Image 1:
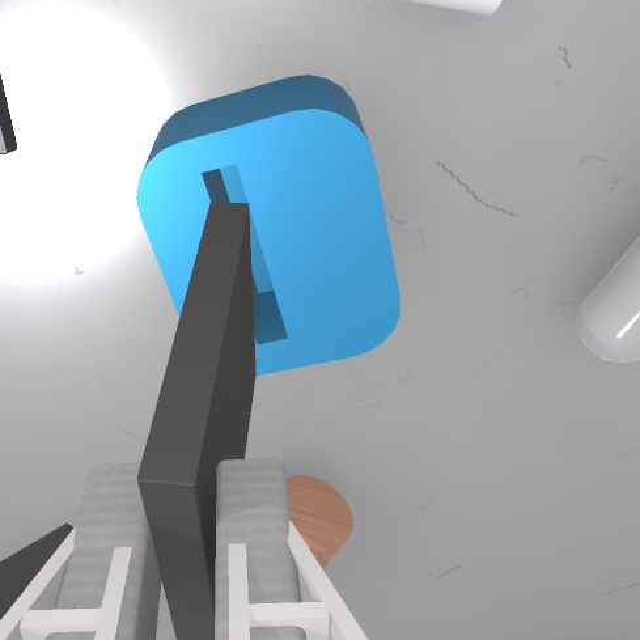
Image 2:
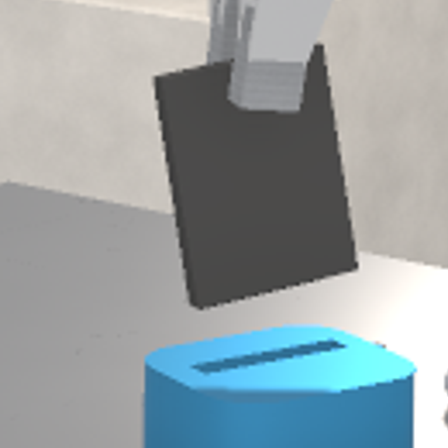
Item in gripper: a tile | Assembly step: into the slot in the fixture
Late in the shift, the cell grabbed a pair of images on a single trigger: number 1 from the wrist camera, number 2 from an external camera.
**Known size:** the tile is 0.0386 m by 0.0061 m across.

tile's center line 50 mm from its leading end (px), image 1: (186, 562)
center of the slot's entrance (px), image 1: (247, 261)
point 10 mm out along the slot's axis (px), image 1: (246, 287)

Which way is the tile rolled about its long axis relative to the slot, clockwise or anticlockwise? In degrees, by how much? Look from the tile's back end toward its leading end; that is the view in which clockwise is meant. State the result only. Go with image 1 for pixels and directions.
clockwise, 14°

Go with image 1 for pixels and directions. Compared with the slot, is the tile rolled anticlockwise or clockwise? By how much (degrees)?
clockwise, 14°
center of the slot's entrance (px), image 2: (269, 356)
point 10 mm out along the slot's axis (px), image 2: (271, 312)
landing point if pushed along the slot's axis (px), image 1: (238, 255)

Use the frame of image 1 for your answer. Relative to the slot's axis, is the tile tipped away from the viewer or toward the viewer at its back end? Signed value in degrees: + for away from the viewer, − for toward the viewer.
10

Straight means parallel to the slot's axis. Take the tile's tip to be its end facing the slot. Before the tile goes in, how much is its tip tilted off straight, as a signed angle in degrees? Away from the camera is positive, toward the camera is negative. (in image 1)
-10°
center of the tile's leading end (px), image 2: (274, 287)

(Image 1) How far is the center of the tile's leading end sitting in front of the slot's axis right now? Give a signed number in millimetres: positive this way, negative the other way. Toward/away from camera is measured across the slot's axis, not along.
1

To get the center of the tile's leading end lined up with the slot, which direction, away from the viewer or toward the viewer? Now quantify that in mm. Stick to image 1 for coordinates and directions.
away, 1 mm
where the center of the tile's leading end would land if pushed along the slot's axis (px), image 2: (272, 353)
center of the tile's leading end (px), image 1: (235, 295)
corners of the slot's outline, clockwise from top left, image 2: (188, 365), (331, 339), (349, 347), (205, 373)
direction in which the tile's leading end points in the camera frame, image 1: [0.14, -0.67, 0.73]
